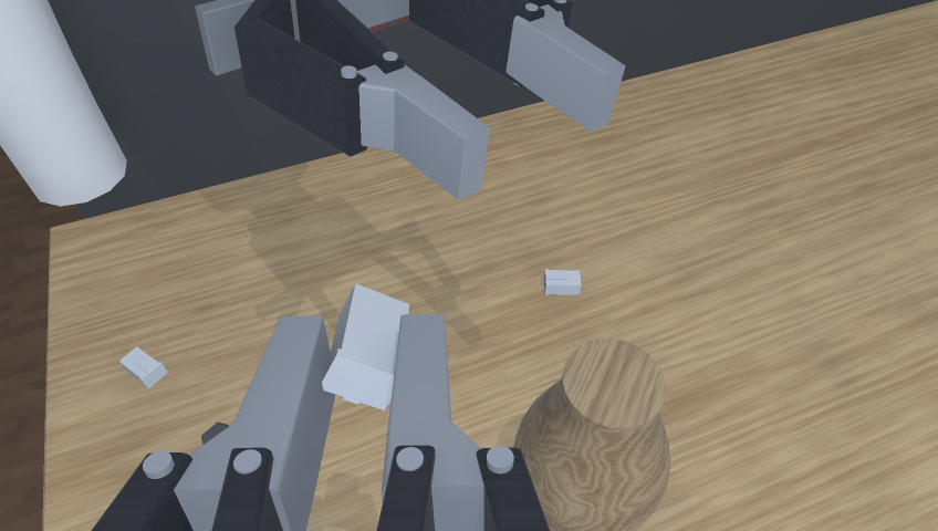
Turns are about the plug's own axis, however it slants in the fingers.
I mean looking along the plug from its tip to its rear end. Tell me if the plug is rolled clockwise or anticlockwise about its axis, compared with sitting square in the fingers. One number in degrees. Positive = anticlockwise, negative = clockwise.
28
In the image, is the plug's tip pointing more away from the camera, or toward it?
Away
